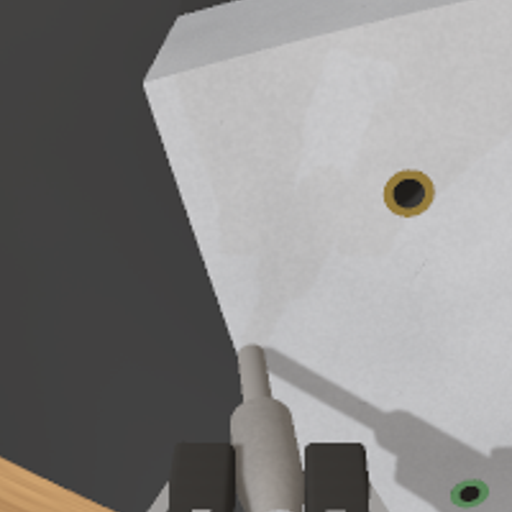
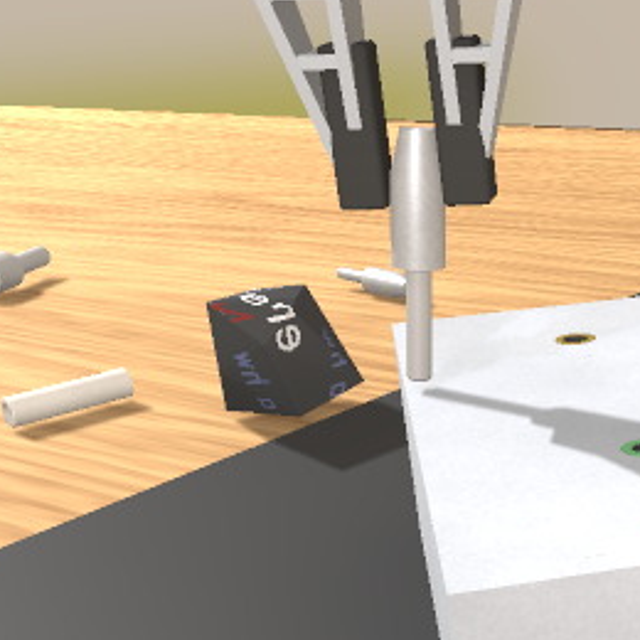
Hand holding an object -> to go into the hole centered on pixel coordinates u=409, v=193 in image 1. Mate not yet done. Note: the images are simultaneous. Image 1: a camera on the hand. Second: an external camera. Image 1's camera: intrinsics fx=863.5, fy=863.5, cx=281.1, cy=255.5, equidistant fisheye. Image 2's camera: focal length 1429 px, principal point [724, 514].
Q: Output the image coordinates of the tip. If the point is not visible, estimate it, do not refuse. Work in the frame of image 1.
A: [251, 353]
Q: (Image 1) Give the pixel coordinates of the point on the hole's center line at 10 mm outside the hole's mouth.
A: [419, 225]
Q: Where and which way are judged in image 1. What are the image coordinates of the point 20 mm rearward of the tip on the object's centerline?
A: [262, 431]
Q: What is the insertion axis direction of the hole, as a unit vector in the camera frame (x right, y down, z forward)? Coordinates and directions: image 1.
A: [0.00, -0.47, 0.88]
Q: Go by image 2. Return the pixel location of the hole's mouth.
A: [575, 339]
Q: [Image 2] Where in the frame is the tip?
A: [419, 379]
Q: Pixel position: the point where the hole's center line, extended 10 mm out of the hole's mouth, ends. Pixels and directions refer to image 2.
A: [570, 282]
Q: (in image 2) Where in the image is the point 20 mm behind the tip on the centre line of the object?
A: [418, 253]
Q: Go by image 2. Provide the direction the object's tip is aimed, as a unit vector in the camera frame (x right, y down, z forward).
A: [-0.06, 0.94, 0.33]
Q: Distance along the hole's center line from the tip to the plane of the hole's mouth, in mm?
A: 1.6 mm
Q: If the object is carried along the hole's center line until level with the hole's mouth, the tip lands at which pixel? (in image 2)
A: [420, 389]
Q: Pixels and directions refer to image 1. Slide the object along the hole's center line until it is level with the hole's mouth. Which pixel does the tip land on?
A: [251, 347]
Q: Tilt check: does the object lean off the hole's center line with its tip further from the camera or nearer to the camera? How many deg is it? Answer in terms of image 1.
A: 3 degrees further
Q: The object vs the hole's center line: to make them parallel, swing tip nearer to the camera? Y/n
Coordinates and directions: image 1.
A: yes
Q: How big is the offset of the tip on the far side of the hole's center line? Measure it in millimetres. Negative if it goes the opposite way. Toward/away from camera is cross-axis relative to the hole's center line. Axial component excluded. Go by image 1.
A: 22.9
